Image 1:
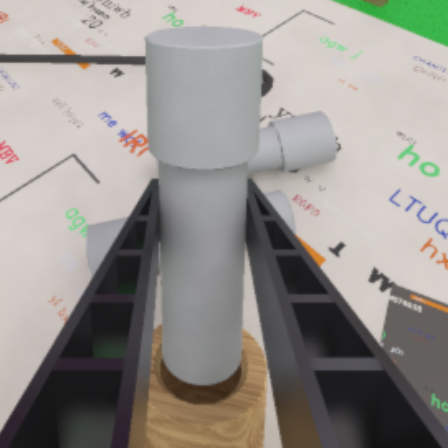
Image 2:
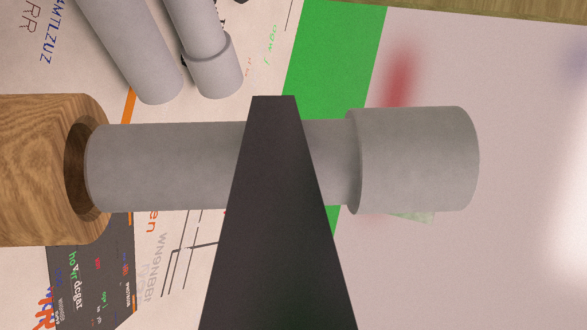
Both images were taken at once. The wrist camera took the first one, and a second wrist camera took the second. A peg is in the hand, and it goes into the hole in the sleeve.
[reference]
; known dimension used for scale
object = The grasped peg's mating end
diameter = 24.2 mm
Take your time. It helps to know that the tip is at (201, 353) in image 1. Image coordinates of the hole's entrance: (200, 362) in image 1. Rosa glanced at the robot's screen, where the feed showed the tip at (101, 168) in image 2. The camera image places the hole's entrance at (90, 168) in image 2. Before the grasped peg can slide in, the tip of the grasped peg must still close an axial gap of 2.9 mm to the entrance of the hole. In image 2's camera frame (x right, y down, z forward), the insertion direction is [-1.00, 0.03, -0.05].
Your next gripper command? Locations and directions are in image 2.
It's lined up and straight, so guide it straight in.
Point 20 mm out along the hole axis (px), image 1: (201, 307)
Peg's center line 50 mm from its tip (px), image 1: (202, 207)
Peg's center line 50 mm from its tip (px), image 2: (284, 163)
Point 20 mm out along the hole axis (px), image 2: (164, 166)
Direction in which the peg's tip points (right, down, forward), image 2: [-1.00, 0.03, -0.05]
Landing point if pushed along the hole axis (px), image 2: (90, 169)
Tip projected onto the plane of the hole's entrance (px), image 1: (201, 361)
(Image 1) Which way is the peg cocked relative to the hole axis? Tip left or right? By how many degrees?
0 deg
